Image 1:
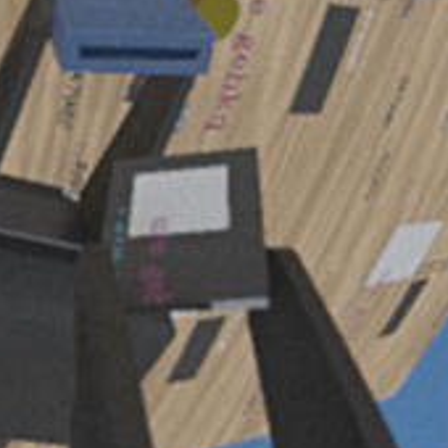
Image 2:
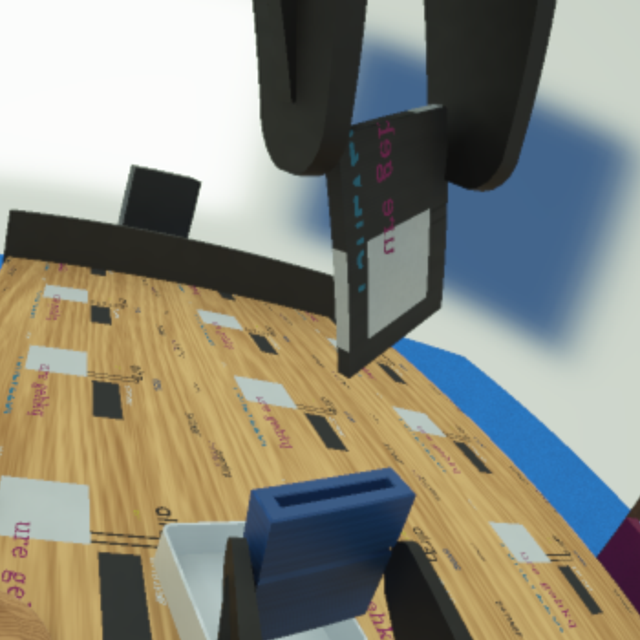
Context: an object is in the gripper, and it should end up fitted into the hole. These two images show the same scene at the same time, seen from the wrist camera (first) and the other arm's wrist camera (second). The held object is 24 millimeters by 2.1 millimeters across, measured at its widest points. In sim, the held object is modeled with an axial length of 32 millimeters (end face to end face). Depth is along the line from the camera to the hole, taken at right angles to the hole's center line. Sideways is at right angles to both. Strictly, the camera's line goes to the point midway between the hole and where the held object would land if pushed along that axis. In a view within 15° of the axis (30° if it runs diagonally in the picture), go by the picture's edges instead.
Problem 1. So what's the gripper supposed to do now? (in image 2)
Tilt the object's tail end 8° right and 16° away from the camera, pivoting on its leading end. Twist it 20° clockwise, as seen from its tail end. Move the object 0.3 cm left and 0.3 cm away from the camera. Then slide it straight in.
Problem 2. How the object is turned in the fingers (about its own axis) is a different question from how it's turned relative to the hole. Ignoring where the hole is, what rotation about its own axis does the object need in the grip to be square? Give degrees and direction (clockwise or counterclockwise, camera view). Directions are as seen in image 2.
20° clockwise
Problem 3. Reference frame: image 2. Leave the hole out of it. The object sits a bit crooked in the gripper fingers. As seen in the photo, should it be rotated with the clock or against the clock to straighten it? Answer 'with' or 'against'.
with
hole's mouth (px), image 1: (140, 54)
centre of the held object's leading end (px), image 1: (185, 157)
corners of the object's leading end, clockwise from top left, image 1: (114, 160), (257, 145), (258, 155), (116, 169)
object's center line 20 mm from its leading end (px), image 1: (182, 244)
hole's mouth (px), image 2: (338, 491)
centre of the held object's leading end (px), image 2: (394, 338)
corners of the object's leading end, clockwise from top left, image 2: (337, 373), (430, 304), (441, 309), (349, 380)
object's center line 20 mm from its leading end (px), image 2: (396, 208)
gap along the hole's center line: 3.1 cm
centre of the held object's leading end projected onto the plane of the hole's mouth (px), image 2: (350, 504)
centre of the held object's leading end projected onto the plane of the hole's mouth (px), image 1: (139, 71)
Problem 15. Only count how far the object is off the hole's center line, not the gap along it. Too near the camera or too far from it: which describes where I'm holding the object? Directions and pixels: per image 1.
Too far from it.
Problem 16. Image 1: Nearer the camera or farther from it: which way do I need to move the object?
Nearer the camera.
